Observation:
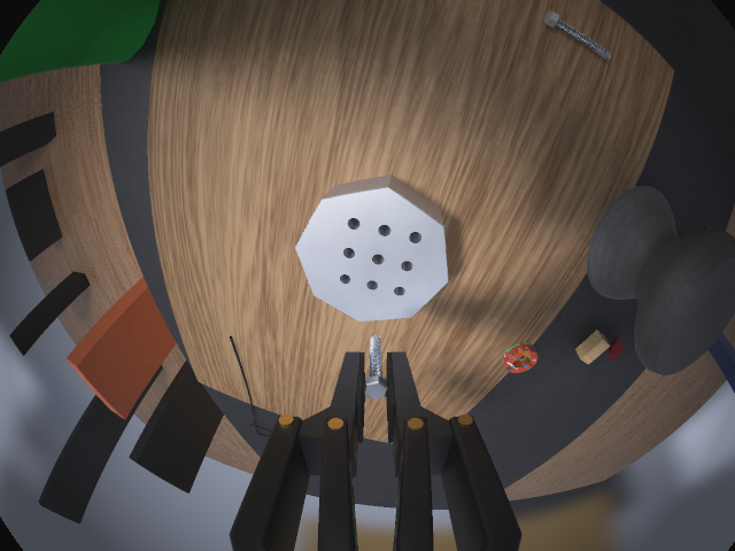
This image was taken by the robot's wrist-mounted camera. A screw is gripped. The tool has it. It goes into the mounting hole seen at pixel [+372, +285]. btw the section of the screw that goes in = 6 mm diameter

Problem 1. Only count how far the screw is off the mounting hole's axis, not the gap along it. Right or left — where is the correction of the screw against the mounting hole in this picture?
Left
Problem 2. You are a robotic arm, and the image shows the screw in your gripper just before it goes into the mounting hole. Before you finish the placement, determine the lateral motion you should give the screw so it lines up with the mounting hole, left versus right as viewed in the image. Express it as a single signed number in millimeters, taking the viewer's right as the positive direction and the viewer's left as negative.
-7.4 mm
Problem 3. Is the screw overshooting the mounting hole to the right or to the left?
right
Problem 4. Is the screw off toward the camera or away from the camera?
away from the camera
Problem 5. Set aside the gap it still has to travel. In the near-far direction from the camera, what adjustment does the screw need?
Move it nearer the camera.
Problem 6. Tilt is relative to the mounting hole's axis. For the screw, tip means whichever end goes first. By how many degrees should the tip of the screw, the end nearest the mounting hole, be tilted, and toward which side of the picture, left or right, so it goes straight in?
4° to the right
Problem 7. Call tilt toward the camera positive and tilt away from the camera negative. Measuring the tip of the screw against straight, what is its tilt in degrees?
-17°
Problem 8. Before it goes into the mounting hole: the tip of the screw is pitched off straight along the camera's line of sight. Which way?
Away from the lens
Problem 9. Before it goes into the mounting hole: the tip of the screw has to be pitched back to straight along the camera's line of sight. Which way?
Toward the lens
